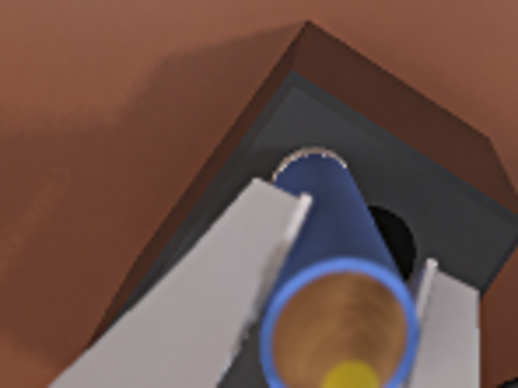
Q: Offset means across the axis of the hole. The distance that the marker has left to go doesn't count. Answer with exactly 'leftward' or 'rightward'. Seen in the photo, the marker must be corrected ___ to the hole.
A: rightward

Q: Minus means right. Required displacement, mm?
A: -8.2 mm

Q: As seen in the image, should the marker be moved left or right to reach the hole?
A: Right

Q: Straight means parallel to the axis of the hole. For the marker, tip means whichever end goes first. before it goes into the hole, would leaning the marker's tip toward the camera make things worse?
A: no

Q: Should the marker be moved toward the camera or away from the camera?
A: away from the camera

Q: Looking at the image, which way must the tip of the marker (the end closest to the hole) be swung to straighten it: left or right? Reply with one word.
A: right

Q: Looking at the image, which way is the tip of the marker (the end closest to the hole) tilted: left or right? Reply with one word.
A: left
